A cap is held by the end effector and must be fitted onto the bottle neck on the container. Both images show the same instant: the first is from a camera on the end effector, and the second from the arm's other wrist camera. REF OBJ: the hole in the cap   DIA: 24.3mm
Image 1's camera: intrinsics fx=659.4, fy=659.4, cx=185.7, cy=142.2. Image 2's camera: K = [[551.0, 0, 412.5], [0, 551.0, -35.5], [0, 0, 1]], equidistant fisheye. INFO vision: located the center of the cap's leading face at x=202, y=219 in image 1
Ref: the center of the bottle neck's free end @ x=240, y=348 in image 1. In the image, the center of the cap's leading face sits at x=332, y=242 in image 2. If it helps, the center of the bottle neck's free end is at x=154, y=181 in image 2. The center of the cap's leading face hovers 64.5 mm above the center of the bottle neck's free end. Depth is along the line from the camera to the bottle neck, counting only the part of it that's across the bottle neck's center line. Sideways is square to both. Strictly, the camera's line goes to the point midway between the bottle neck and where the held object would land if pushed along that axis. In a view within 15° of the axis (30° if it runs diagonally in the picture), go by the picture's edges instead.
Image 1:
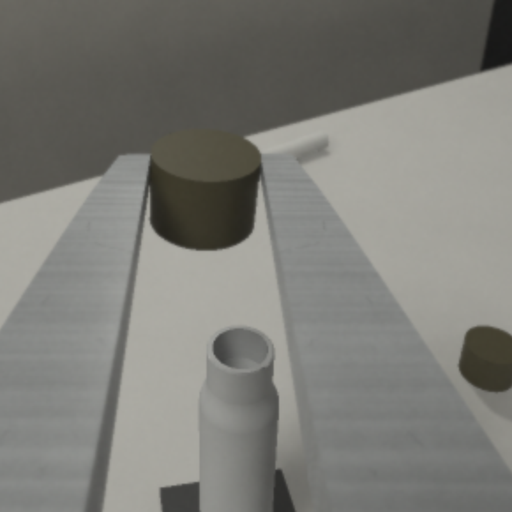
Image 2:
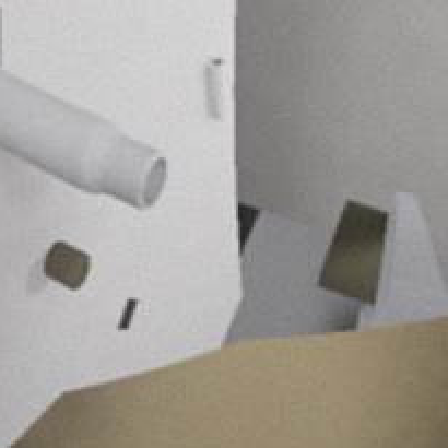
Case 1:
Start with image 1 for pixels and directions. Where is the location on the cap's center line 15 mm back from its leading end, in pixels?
x=205, y=169
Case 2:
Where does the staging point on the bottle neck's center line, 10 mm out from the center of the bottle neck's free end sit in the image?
x=240, y=324
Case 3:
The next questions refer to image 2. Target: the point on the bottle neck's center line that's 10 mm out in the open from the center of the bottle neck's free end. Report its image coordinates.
x=180, y=192
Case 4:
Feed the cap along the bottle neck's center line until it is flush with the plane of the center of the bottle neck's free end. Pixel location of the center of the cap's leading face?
x=127, y=168
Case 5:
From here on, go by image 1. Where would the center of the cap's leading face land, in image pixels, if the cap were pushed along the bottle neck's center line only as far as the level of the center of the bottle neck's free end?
x=203, y=400
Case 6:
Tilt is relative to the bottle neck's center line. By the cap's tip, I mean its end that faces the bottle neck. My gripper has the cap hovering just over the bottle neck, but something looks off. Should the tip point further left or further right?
Further right.
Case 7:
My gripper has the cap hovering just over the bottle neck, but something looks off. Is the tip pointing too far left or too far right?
Too far left.
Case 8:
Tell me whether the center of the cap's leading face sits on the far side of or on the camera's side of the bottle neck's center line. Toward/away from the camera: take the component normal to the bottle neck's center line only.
camera's side
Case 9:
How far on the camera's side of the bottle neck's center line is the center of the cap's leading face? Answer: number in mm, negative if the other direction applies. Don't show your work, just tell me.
22.1
